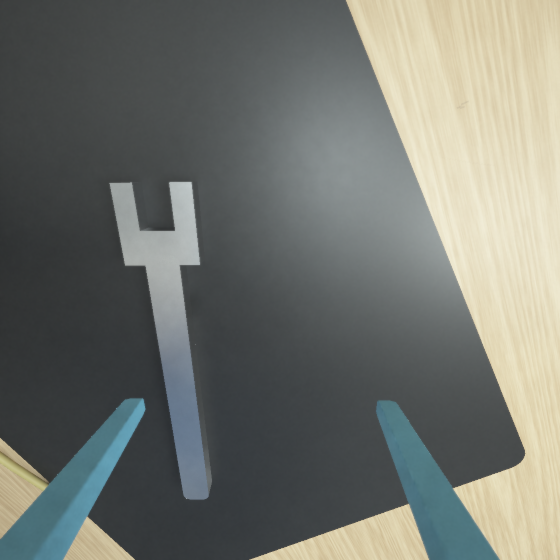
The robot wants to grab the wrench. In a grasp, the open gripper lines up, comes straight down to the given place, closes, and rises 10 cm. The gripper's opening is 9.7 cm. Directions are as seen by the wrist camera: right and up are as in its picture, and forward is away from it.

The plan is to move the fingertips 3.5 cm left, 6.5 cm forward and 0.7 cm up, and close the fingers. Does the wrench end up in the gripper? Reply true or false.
true

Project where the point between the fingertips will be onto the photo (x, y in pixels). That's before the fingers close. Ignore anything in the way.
(210, 352)

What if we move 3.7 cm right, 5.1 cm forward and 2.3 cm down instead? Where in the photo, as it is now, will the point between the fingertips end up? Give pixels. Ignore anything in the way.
(328, 408)

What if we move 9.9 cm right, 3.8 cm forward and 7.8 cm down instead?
(448, 520)
